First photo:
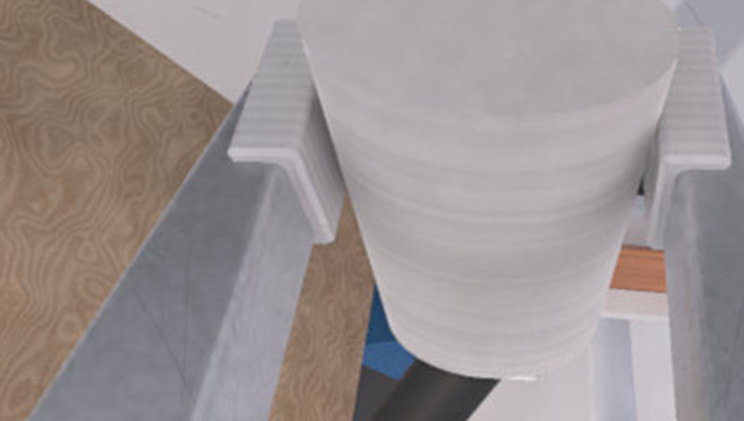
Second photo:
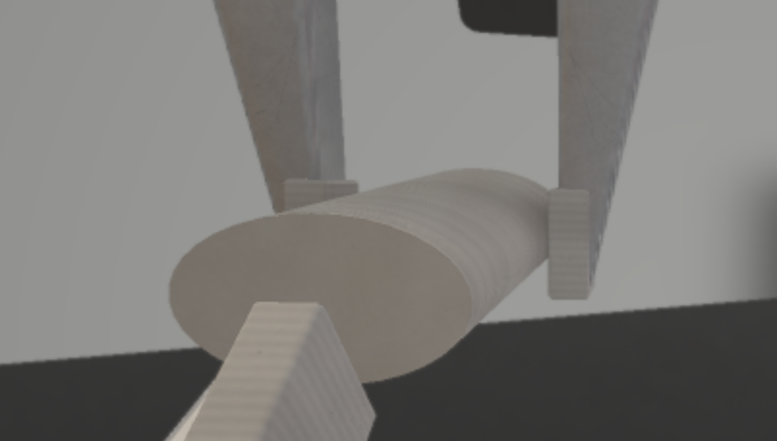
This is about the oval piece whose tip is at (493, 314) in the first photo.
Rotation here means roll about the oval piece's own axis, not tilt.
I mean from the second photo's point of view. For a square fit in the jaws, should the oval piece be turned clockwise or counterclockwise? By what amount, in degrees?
Clockwise, 2 deg
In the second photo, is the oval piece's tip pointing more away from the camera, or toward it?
Toward
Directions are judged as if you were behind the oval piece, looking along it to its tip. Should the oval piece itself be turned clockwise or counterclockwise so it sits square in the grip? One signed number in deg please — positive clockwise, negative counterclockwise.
-2
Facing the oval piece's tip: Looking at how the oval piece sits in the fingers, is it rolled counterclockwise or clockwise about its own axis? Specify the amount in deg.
Counterclockwise, 2 deg
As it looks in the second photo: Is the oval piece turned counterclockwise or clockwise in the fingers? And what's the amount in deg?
Counterclockwise, 2 deg
